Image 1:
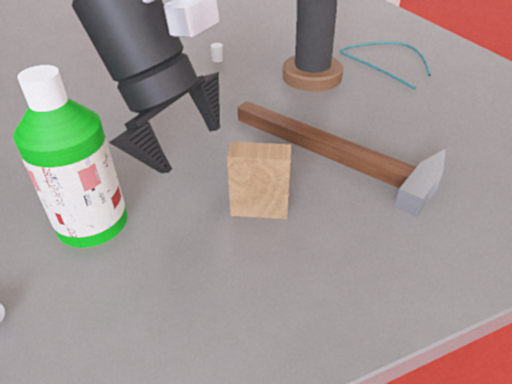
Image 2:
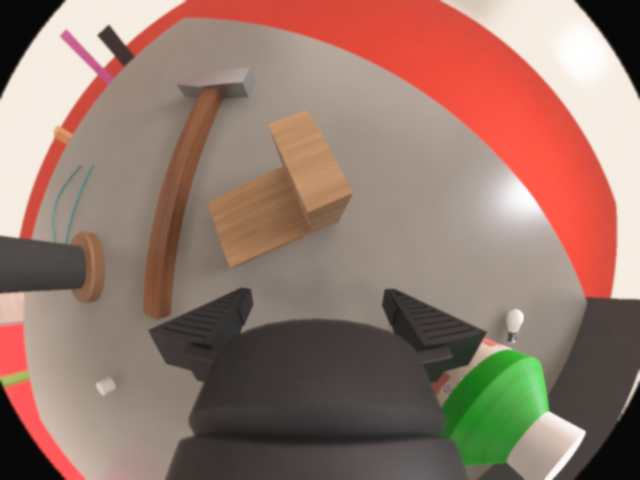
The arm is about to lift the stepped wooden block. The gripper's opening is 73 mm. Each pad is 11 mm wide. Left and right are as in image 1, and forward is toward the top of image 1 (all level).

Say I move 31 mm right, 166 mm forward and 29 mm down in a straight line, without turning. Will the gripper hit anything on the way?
No.
